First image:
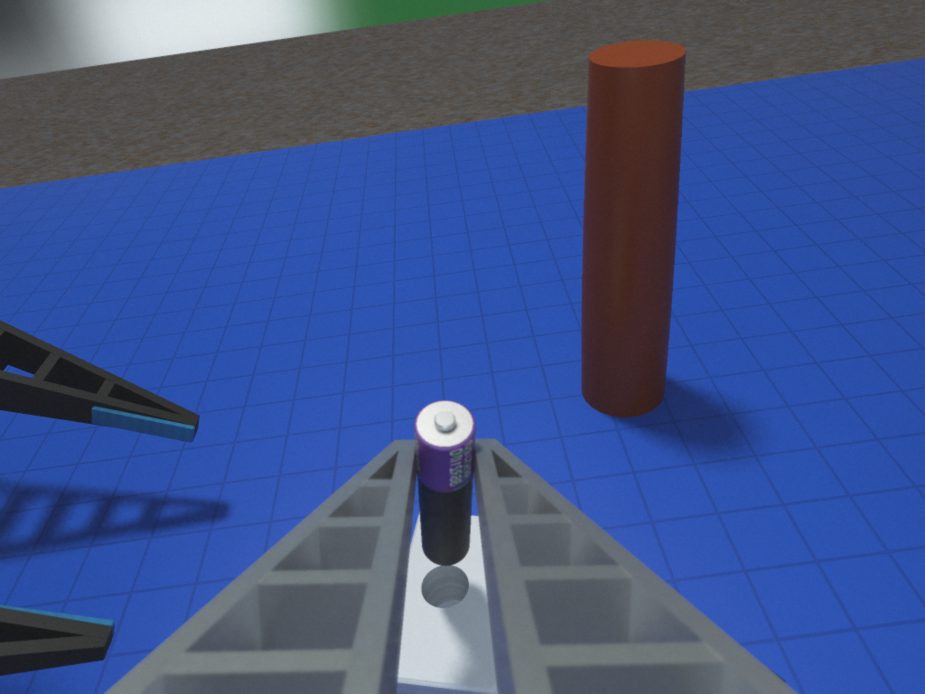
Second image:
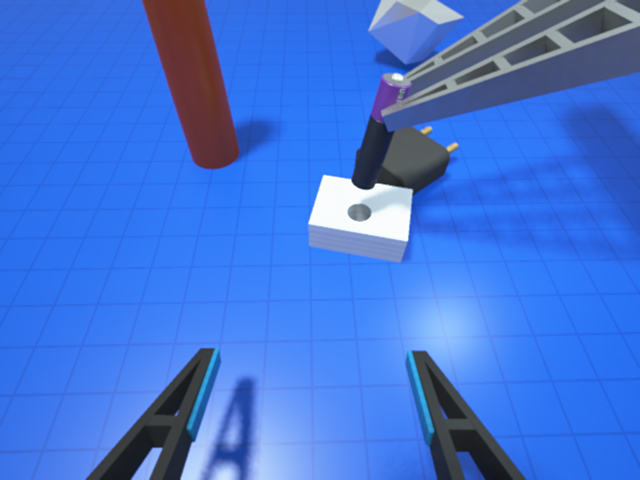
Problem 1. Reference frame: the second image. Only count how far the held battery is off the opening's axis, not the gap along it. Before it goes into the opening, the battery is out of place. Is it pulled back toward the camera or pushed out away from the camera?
Pushed out
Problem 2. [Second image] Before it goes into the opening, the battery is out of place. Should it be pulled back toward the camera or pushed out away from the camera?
Pulled back
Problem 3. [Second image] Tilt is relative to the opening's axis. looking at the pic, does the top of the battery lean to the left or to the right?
right
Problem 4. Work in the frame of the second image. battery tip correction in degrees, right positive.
8
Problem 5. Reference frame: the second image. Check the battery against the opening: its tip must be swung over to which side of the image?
Right
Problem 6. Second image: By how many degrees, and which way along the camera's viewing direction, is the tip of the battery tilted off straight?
9° toward the camera
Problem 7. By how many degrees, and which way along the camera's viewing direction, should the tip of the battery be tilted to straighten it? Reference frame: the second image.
9° away from the camera
